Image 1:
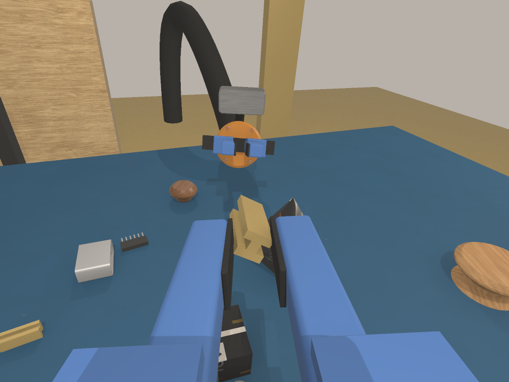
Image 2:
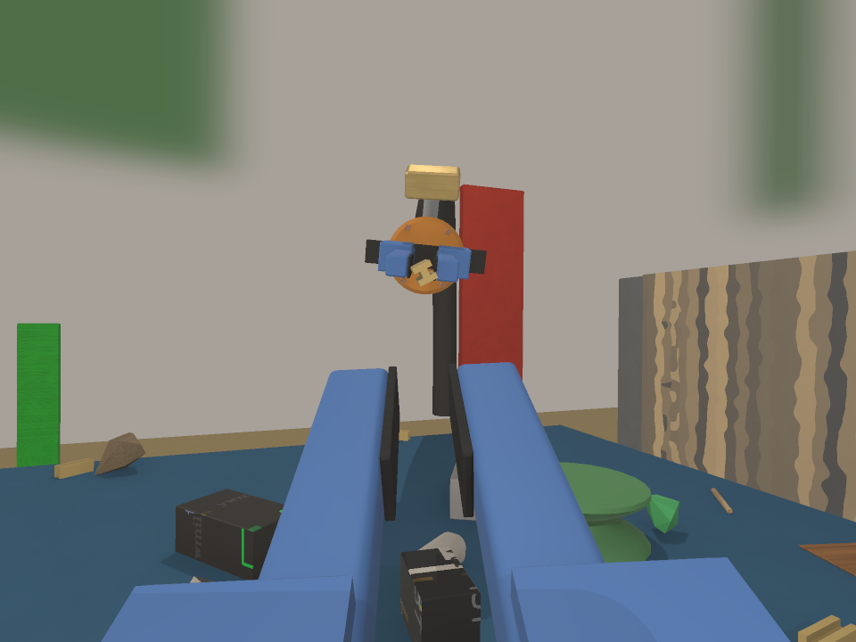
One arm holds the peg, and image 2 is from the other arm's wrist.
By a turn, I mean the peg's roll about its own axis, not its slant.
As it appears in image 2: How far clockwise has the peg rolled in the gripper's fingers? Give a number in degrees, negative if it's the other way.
-32
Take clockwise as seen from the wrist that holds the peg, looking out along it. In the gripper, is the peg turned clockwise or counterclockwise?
clockwise
